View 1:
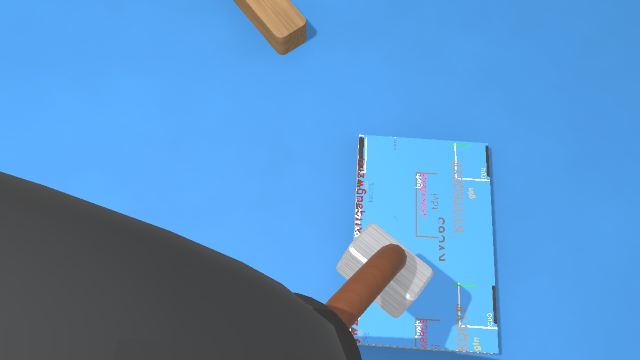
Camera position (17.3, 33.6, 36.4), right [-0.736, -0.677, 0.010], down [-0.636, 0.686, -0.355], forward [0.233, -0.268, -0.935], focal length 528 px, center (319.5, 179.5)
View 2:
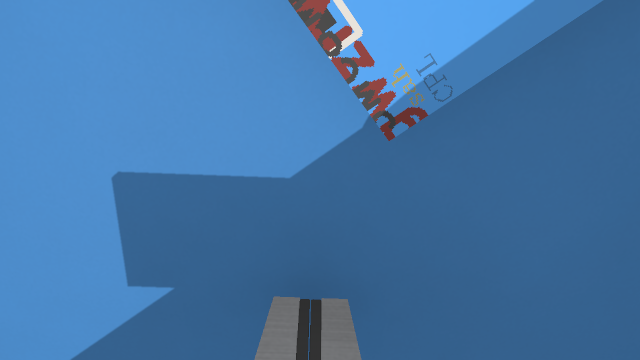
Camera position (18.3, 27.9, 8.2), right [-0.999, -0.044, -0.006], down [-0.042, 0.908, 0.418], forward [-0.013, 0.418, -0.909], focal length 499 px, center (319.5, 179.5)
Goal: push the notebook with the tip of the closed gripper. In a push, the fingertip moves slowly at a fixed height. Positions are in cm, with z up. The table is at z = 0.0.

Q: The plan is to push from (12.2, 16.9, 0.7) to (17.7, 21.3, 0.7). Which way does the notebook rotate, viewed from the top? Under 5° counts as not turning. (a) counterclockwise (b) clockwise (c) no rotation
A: c
